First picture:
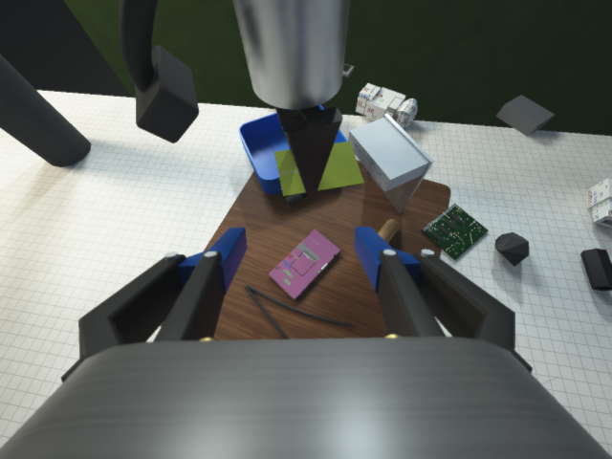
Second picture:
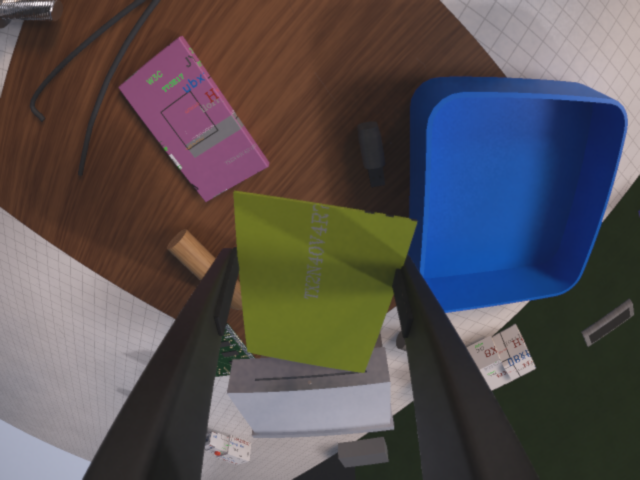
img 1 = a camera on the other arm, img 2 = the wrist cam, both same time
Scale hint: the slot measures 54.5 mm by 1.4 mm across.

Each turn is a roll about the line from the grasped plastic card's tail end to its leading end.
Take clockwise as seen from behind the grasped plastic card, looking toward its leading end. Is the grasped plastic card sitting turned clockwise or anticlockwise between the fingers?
clockwise
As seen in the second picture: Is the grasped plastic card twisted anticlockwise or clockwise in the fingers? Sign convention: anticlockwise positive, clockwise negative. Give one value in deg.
-9
